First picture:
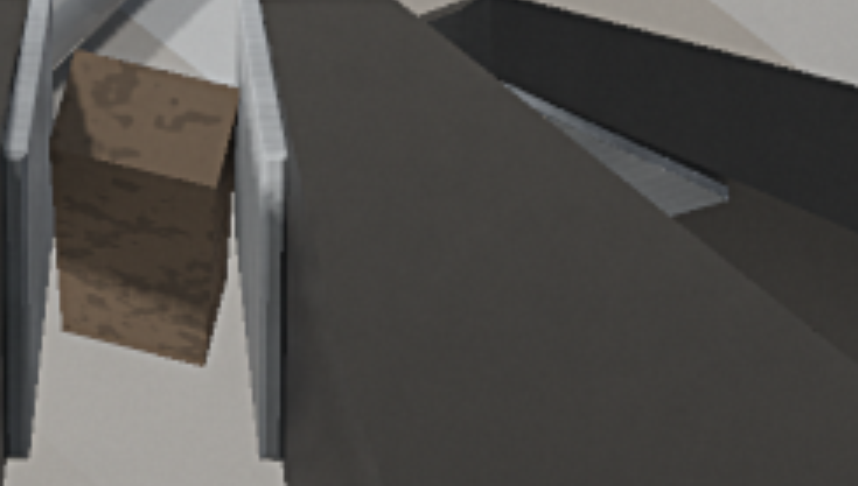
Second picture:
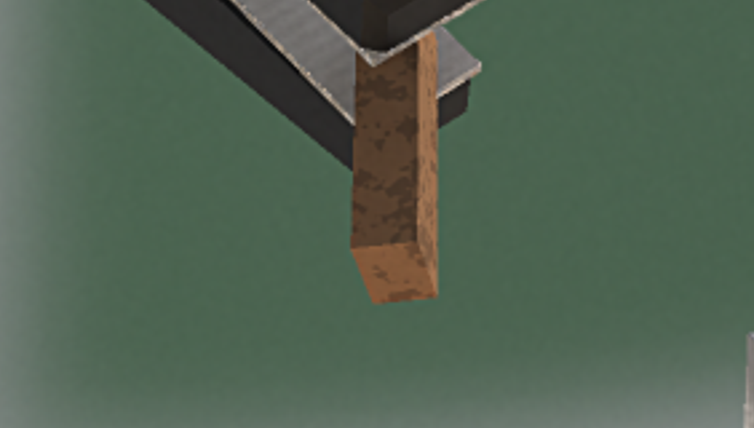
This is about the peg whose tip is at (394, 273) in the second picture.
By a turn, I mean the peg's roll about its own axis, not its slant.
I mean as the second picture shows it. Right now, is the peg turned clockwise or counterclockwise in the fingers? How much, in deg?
Counterclockwise, 14°

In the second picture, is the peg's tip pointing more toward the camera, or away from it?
Toward

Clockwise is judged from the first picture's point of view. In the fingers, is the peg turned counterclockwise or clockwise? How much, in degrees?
Clockwise, 14°
